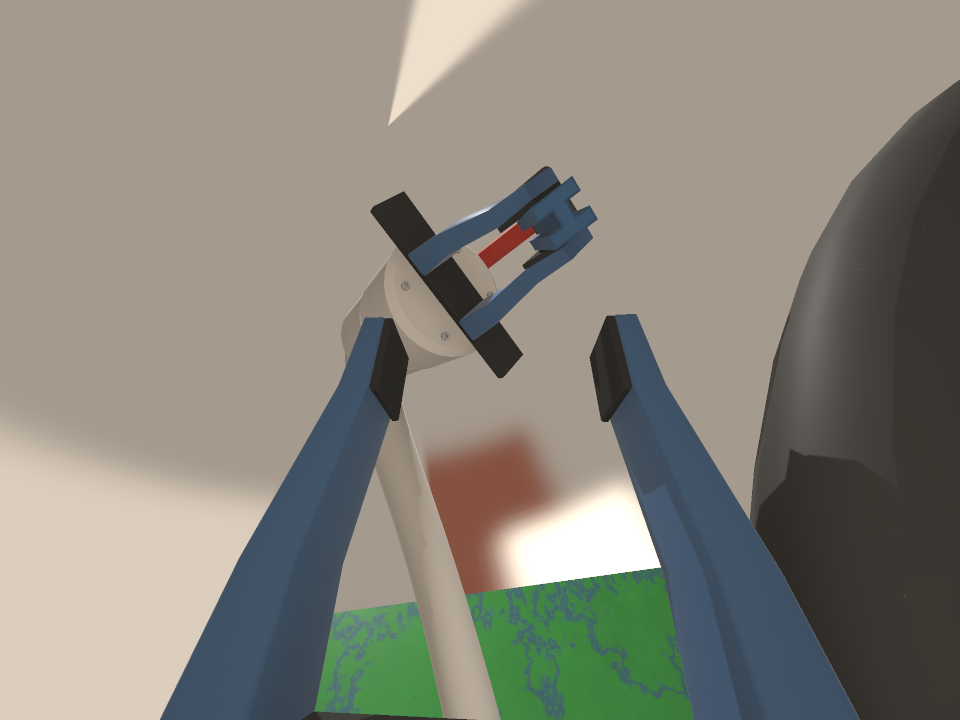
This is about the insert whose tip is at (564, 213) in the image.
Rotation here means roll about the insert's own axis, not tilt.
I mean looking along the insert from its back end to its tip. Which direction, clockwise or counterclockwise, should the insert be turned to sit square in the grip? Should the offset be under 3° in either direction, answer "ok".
ok
